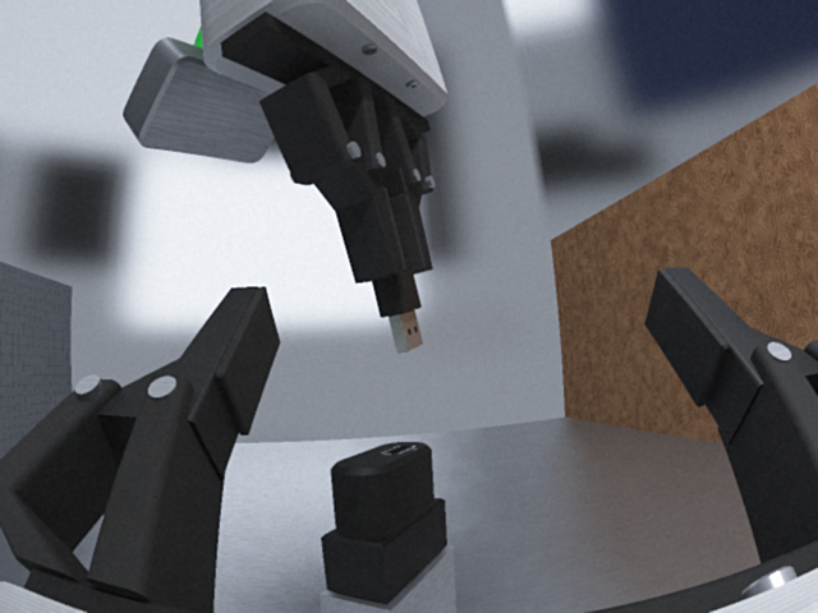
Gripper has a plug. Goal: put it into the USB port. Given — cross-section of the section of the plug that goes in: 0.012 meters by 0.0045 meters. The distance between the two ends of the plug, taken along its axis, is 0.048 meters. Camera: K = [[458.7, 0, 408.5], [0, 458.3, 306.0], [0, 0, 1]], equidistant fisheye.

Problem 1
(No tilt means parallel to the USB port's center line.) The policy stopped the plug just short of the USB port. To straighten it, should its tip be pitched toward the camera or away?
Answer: Its tip should be pitched toward the camera.
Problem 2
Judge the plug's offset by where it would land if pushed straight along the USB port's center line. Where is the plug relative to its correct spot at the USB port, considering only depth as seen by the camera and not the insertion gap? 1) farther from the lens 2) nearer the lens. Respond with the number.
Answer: 1
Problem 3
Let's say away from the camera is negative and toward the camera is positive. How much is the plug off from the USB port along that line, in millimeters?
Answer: -5 mm
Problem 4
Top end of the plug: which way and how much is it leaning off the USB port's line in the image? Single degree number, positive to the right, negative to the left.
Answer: -10.7°
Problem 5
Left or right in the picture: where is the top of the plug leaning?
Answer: Left
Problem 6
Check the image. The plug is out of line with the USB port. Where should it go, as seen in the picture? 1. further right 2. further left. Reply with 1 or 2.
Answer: 2
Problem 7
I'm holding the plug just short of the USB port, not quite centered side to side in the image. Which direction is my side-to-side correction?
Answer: Leftward.
